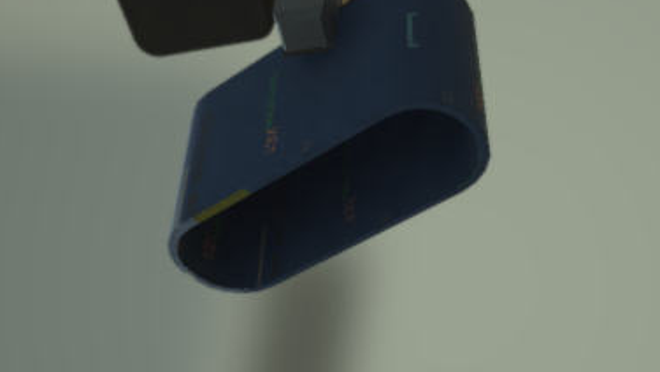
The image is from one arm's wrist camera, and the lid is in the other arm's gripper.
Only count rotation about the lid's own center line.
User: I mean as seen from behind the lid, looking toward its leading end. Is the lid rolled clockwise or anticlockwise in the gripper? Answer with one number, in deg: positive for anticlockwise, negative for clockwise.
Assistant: -25
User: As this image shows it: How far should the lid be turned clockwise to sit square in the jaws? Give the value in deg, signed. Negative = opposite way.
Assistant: +25
